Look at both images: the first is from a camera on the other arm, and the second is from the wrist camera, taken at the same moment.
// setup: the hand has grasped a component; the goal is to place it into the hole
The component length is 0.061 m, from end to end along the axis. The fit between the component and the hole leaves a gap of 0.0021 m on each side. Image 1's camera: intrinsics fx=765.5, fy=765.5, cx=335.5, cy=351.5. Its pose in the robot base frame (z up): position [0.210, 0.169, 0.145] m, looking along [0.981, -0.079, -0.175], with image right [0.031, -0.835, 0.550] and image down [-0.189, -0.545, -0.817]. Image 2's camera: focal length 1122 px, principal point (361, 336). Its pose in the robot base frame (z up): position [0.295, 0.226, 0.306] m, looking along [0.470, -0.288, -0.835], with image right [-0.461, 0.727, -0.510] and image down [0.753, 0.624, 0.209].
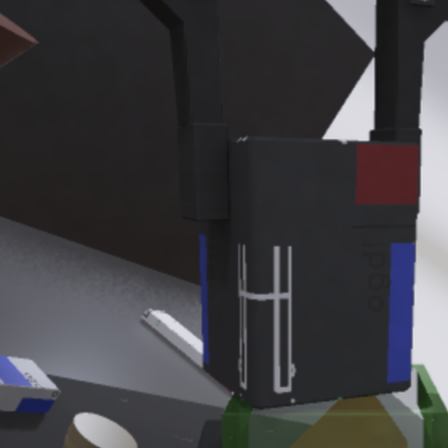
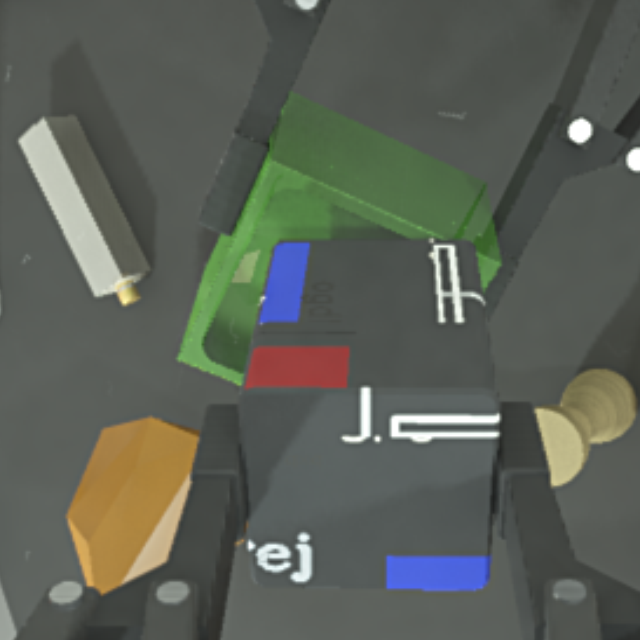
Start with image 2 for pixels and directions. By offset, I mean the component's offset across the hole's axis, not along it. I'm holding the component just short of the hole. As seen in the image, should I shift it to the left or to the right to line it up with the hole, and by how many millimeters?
To the left, 9 mm
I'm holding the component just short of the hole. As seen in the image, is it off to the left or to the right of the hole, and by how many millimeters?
To the right, 9 mm
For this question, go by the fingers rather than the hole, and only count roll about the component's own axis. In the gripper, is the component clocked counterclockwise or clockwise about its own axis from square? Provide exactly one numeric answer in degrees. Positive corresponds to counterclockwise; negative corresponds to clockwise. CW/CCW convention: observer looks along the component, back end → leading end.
0
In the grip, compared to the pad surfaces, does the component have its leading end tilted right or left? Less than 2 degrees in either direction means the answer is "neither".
neither
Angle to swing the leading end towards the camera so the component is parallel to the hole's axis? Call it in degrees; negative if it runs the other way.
1
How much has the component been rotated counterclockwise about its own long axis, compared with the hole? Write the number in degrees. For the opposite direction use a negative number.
26
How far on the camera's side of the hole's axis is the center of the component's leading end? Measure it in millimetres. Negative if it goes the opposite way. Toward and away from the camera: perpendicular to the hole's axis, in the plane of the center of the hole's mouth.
-2
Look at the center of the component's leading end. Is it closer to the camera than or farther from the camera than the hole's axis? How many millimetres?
Farther, 2 mm
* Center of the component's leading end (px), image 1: (302, 379)
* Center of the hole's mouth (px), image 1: (336, 385)
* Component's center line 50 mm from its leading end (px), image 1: (303, 187)
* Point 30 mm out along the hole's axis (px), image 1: (336, 273)
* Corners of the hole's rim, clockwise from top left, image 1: (256, 366), (415, 366), (435, 409), (236, 409)
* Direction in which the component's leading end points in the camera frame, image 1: [-0.01, 0.98, 0.22]
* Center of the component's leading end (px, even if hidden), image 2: (374, 327)
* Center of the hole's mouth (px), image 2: (334, 313)
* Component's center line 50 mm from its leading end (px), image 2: (370, 459)
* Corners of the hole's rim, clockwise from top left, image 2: (279, 179), (481, 270), (383, 431), (195, 354)
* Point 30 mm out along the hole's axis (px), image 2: (328, 388)
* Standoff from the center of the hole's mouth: 2 mm
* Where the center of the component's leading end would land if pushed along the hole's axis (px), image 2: (374, 322)
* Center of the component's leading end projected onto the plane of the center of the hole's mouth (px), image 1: (302, 387)
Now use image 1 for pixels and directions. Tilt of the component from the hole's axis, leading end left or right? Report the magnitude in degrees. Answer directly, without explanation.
Left, 1 degree
